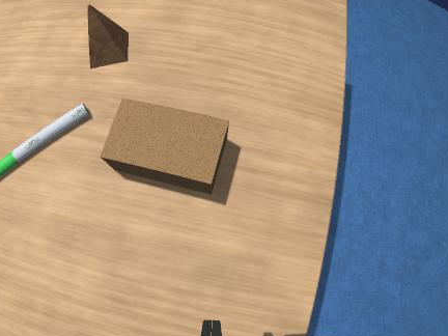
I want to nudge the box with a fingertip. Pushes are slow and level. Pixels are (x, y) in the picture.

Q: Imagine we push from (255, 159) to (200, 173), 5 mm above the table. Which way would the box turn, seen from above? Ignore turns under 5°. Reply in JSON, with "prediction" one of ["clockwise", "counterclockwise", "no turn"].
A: {"prediction": "clockwise"}
